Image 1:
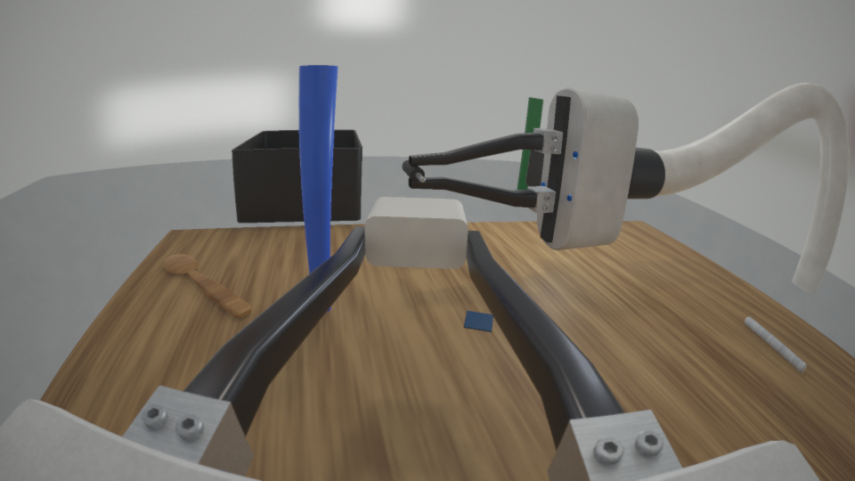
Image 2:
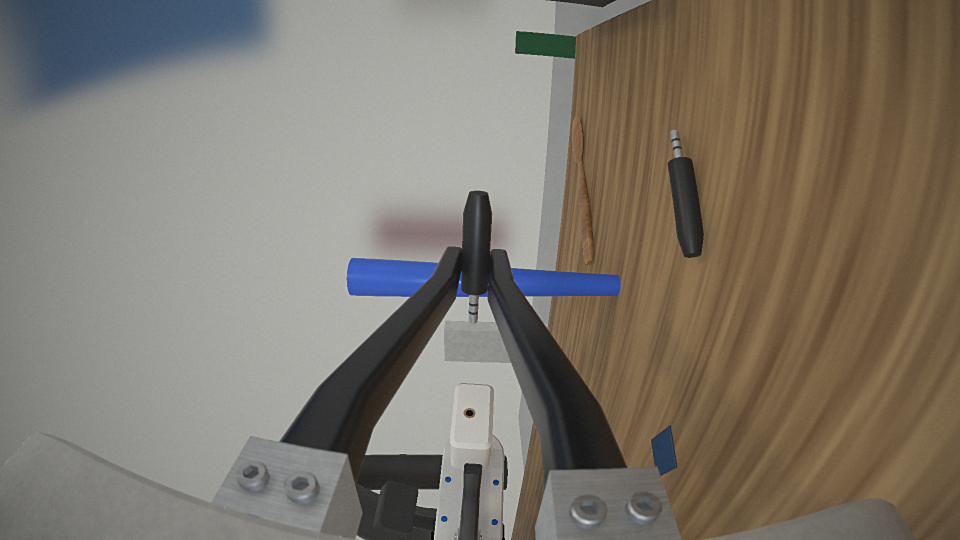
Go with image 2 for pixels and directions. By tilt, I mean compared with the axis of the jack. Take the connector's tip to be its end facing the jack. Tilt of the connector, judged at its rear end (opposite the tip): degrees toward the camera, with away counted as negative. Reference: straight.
-15°
